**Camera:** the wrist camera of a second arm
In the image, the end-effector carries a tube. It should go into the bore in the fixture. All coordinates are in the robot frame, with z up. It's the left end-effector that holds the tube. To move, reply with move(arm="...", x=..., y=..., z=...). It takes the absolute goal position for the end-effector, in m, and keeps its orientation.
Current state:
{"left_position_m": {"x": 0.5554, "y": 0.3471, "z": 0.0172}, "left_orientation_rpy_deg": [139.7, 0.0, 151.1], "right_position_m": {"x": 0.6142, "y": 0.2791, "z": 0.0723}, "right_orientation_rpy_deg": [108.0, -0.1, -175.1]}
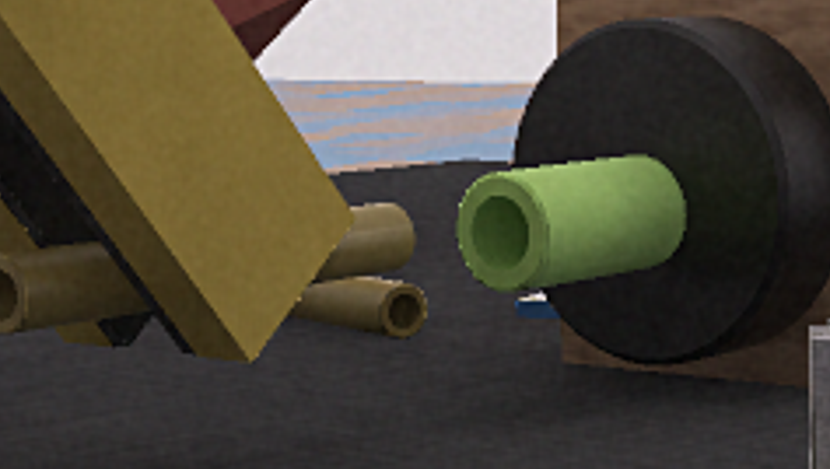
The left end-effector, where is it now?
{"x": 0.5554, "y": 0.3471, "z": 0.0172}
